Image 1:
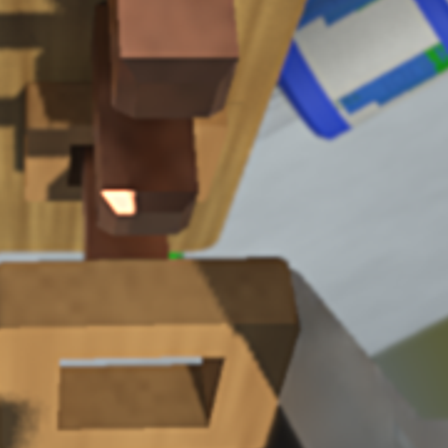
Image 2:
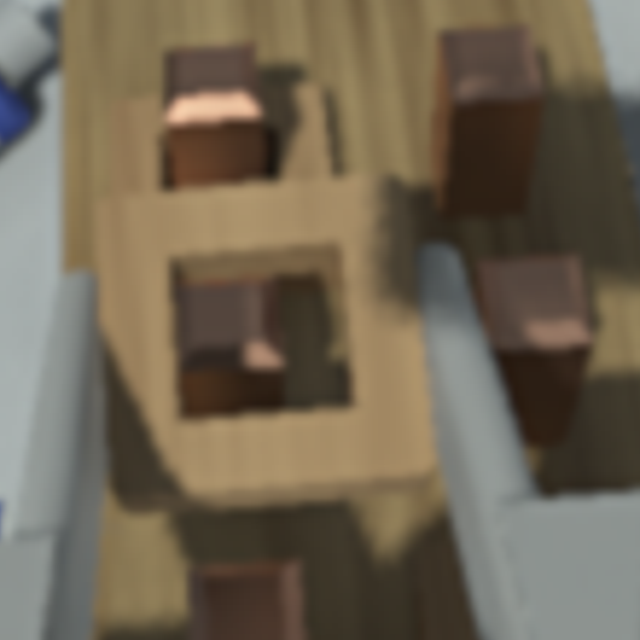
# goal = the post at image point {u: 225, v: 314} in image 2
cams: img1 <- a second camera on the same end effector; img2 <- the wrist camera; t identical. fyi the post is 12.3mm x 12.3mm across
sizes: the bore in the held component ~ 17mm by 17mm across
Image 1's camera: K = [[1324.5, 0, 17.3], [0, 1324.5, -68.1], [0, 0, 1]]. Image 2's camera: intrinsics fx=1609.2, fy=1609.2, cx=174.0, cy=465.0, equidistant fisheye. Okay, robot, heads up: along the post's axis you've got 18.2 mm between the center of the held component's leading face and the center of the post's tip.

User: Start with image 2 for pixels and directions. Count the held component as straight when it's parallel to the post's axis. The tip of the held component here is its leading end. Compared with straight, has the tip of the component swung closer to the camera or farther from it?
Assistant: farther
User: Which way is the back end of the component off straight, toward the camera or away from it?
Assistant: Toward the camera, by 11°.
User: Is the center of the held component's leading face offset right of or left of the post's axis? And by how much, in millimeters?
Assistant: 3.6 mm right
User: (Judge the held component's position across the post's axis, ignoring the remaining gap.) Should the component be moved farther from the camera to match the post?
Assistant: Yes
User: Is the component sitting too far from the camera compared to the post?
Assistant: No
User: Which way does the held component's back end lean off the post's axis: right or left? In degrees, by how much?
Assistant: 1° left
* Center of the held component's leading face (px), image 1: (132, 329)
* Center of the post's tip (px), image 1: (147, 224)
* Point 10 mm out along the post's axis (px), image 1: (151, 301)
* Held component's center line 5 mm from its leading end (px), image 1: (135, 372)
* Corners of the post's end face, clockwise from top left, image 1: (117, 212), (182, 212), (176, 235), (113, 235)
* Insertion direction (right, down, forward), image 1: [0.00, -0.84, 0.55]
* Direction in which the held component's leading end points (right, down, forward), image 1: [-0.02, -0.72, 0.70]
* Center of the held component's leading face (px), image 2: (263, 355)
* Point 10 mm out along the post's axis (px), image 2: (220, 267)
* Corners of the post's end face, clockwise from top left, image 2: (188, 286), (259, 281), (264, 342), (191, 348)
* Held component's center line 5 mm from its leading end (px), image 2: (261, 339)
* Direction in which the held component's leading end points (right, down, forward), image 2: [0.10, 0.24, 0.96]
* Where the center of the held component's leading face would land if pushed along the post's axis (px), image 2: (269, 435)
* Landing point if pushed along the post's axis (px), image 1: (124, 175)
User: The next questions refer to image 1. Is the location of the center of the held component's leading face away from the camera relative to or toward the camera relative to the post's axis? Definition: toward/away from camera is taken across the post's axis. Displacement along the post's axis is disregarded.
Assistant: Toward
